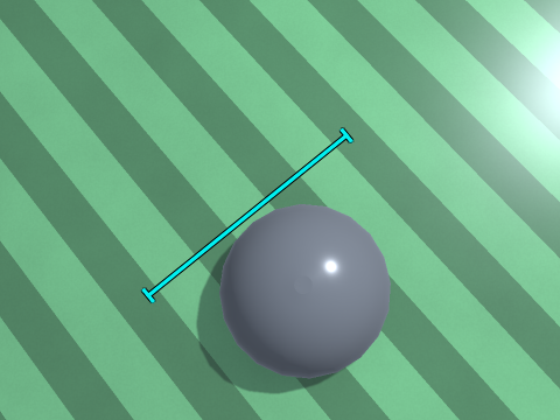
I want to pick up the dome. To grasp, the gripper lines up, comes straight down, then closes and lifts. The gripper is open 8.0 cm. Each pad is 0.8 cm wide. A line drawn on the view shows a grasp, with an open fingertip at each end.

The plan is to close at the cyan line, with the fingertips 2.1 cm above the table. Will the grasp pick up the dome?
No.
